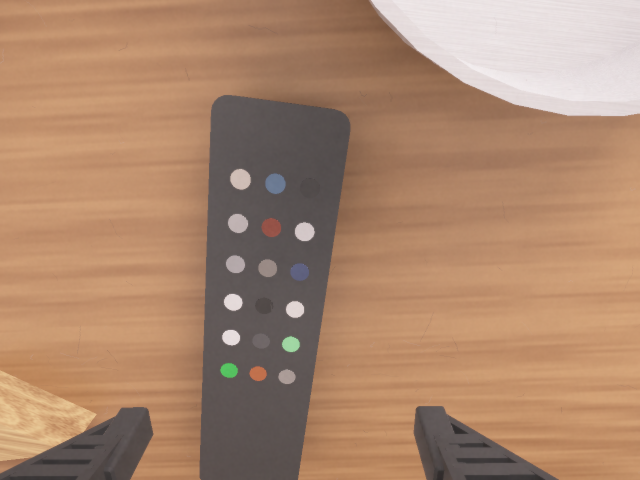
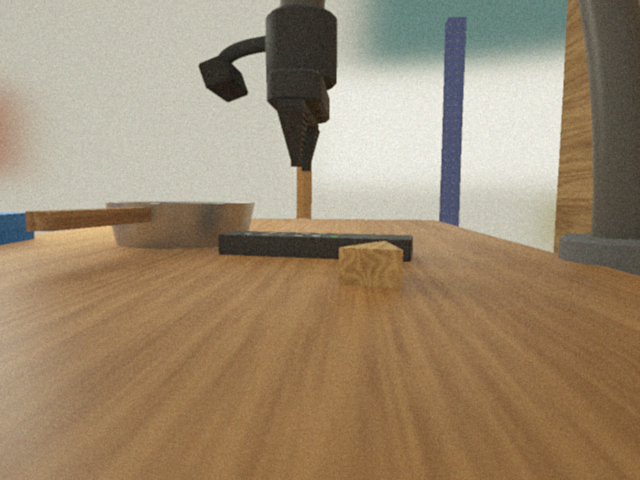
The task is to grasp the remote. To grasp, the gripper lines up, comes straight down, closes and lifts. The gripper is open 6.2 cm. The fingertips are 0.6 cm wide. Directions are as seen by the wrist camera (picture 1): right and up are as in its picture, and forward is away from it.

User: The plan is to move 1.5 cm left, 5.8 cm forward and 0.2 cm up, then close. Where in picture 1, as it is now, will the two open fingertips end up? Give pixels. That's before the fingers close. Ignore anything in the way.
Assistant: [179, 343] and [338, 342]

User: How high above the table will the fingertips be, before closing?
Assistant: 2.2 cm

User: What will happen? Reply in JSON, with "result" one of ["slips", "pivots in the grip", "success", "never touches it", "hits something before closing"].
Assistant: {"result": "never touches it"}
